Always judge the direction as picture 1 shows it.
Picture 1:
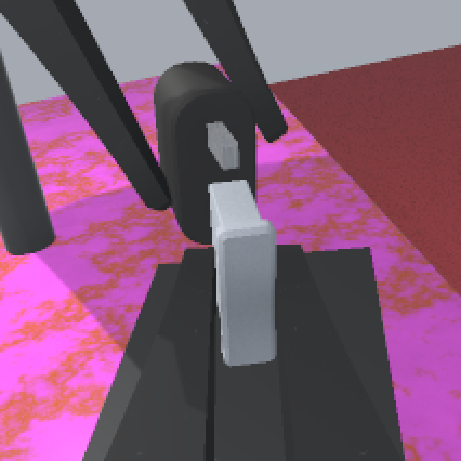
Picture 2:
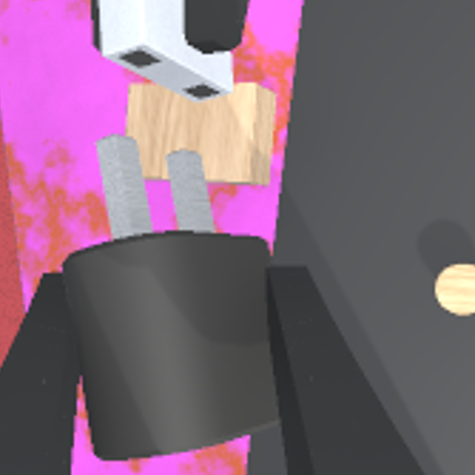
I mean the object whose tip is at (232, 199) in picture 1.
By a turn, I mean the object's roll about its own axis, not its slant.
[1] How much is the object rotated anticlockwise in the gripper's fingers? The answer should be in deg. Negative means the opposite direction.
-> -31
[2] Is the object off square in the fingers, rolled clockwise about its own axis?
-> yes
